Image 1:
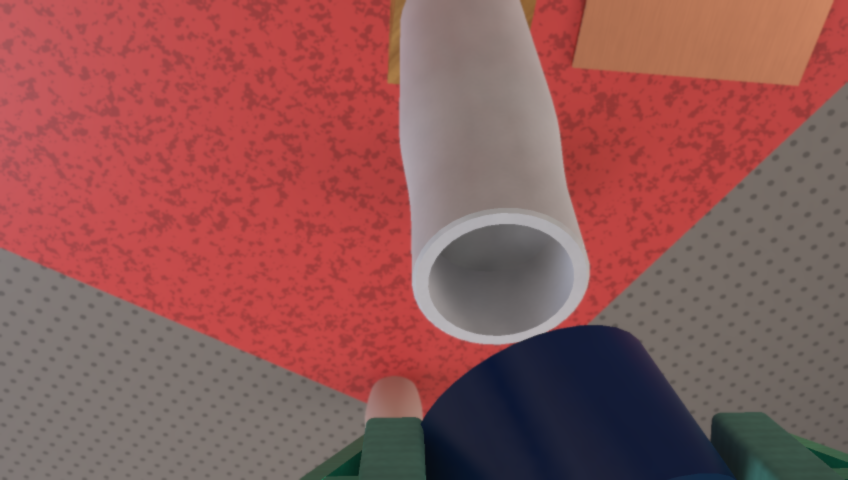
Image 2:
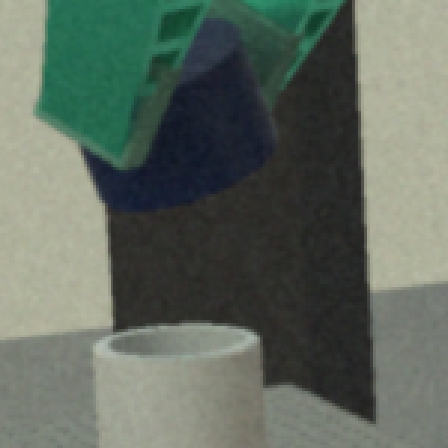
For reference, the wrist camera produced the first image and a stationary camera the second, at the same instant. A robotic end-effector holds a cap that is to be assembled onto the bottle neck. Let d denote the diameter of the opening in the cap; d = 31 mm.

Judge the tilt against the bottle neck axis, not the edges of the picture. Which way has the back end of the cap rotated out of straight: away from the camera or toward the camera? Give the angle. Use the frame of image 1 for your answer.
Away from the camera, 11°
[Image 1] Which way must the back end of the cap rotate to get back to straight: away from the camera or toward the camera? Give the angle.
Toward the camera, 11°
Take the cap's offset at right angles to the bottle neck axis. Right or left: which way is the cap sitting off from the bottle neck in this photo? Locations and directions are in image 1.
right
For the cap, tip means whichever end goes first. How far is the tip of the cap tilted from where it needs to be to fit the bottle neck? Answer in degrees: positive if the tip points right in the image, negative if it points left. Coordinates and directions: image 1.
-17°
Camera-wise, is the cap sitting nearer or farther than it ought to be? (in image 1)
nearer
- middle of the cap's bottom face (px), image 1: (531, 410)
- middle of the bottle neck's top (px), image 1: (501, 282)
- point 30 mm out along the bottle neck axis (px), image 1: (522, 423)
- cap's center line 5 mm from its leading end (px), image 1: (548, 442)
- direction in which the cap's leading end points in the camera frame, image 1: [-0.34, -0.66, 0.67]
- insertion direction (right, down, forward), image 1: [-0.02, -0.60, 0.80]
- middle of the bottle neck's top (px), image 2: (176, 341)
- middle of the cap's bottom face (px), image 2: (188, 167)
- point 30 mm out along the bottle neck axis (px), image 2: (165, 178)
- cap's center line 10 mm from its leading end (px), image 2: (169, 117)
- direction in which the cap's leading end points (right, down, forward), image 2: [0.24, 0.84, 0.49]
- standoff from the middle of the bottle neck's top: 32.3 mm
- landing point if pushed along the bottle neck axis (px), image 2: (200, 344)
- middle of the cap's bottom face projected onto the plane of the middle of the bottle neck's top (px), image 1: (506, 258)
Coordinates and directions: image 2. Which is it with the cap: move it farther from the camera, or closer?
Move it farther from the camera, 3.1 mm.
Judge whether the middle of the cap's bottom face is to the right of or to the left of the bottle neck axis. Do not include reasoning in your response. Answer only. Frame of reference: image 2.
right
